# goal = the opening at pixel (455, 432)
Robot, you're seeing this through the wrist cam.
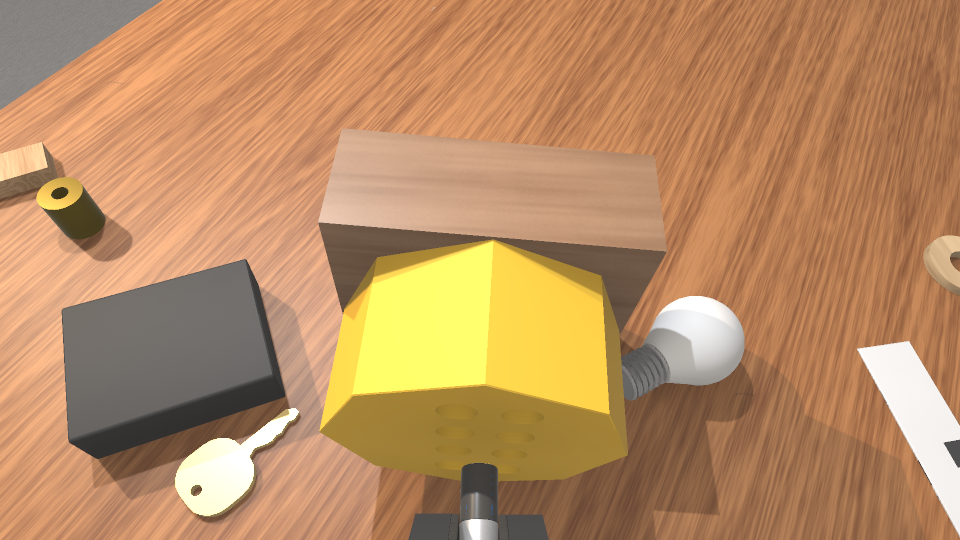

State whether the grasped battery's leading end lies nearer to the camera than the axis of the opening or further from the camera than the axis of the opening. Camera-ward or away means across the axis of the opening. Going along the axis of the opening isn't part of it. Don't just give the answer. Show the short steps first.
Leading end at (479, 467), opening at (455, 432)
Gap along the axis ≈ 8.6 mm
Pushed straight in, it lands at (481, 438)
Its miss has a component of 3.9 px further from the camera
Scale that way ≈ 1.07 px/mm
Offset = 3.9 / 1.07 = 3.6 mm
=> further
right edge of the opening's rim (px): (474, 434)
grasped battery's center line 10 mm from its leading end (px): (479, 503)
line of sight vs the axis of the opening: 72°
